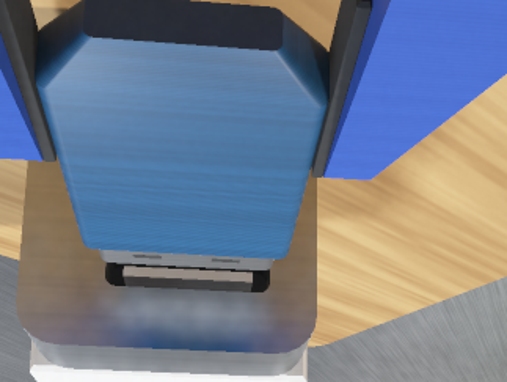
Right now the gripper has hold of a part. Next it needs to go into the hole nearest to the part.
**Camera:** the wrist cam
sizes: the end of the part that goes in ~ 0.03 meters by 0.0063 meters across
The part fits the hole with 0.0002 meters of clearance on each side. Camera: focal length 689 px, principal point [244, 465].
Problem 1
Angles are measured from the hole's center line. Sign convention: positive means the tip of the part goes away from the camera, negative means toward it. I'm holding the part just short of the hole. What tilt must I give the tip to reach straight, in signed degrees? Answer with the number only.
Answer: 2
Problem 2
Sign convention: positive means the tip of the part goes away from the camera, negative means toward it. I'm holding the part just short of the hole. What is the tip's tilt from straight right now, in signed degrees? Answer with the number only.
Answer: -2
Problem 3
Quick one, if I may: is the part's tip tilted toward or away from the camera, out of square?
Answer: Toward
